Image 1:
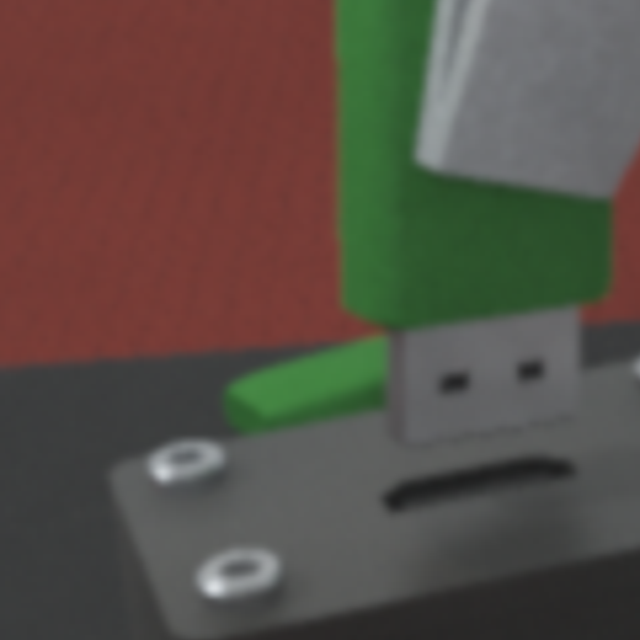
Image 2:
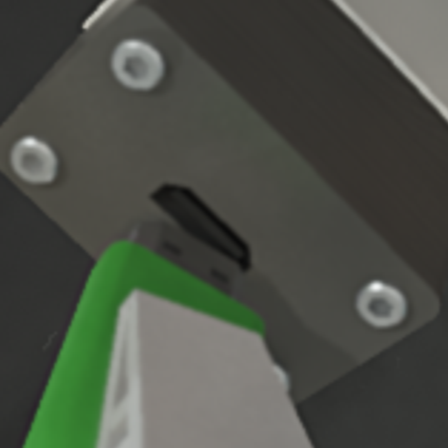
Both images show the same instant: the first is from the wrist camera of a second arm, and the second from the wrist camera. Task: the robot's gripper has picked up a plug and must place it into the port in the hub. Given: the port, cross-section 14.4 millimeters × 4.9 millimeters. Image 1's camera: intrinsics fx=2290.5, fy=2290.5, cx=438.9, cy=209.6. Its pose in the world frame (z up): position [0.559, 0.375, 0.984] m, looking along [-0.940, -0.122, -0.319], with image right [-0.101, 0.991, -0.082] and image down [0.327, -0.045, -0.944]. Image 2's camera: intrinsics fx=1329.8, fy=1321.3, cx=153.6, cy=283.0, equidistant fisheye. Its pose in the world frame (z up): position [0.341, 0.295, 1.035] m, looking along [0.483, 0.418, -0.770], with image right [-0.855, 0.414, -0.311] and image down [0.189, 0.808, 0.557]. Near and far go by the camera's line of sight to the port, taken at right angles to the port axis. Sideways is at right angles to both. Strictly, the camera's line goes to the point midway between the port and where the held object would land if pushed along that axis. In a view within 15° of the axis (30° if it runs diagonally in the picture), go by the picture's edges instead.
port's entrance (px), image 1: (476, 481)
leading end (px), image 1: (477, 425)
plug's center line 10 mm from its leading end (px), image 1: (477, 290)
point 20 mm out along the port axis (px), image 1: (454, 221)
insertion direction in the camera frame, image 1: [0.08, 0.94, 0.32]
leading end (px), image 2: (191, 253)
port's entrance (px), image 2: (205, 227)
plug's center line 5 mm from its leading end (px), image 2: (184, 279)
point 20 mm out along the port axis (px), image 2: (151, 328)
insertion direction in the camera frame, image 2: [0.31, -0.56, 0.77]
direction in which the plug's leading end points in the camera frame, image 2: [0.18, -0.58, 0.79]
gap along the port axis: 5 mm
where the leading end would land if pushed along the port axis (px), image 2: (203, 232)
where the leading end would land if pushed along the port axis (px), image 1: (482, 484)
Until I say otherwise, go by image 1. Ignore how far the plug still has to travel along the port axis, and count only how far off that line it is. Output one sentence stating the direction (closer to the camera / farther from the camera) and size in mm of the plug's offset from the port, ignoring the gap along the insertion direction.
The plug is 1 mm closer to the camera.
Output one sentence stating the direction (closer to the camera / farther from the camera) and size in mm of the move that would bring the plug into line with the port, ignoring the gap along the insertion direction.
Move it 1 mm farther from the camera.
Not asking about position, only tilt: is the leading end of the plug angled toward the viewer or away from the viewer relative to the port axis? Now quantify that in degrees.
6° toward
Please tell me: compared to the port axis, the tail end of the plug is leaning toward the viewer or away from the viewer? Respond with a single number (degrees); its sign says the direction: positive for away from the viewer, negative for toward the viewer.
6
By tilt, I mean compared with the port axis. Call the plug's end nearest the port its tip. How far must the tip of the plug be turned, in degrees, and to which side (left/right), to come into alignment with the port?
5 degrees, right
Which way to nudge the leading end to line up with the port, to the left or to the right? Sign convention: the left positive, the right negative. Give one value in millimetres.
0
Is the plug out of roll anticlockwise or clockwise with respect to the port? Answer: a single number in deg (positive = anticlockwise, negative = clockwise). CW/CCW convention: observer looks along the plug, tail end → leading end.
11
